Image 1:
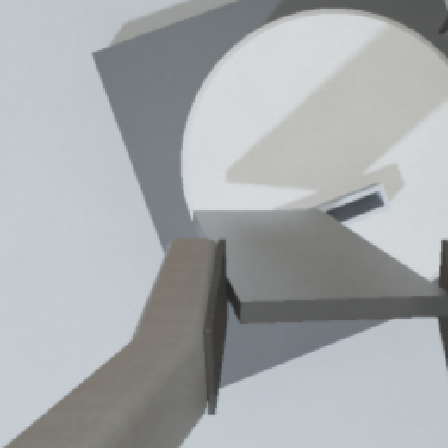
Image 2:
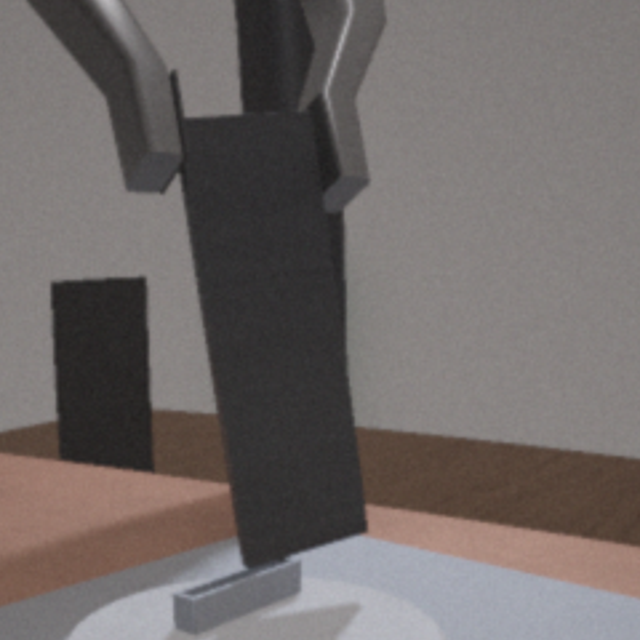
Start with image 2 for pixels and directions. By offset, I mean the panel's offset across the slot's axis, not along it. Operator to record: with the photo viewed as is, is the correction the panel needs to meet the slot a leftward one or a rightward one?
Leftward
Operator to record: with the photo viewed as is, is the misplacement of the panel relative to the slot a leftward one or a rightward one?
Rightward
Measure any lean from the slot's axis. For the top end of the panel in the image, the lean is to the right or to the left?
left
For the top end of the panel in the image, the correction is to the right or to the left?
right
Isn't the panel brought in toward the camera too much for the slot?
No
